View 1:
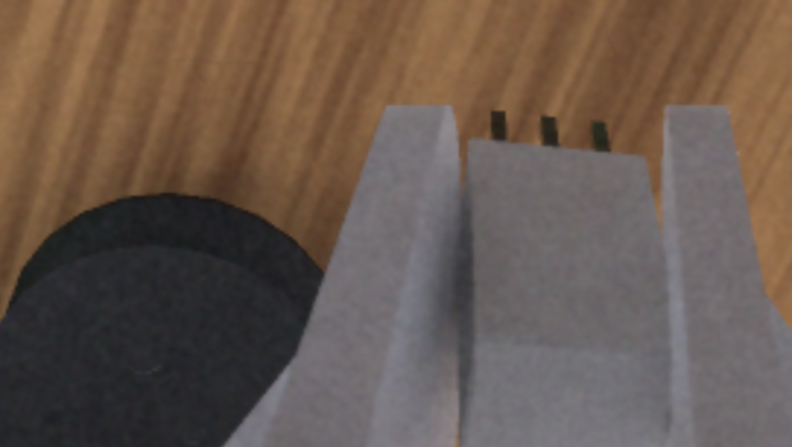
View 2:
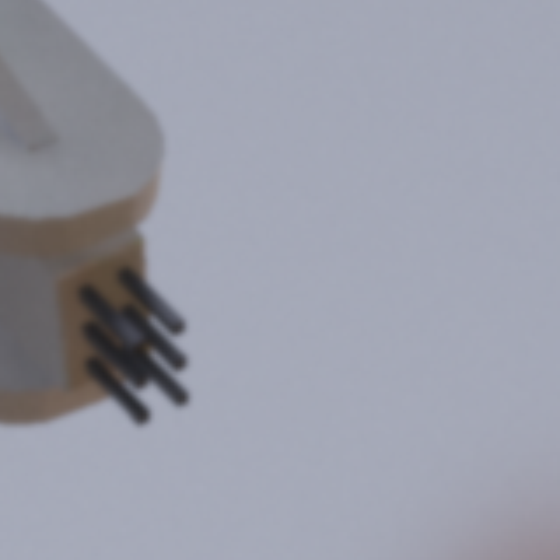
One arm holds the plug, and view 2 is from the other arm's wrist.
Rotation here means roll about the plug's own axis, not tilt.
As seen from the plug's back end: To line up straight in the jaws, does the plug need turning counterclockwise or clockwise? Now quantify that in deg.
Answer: 9 deg counterclockwise

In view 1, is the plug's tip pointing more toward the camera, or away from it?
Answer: Away

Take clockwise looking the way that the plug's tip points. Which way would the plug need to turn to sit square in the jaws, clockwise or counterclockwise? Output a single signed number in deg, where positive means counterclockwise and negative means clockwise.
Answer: 9

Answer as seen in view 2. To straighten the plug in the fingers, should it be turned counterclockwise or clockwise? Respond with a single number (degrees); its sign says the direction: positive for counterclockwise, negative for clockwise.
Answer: -9
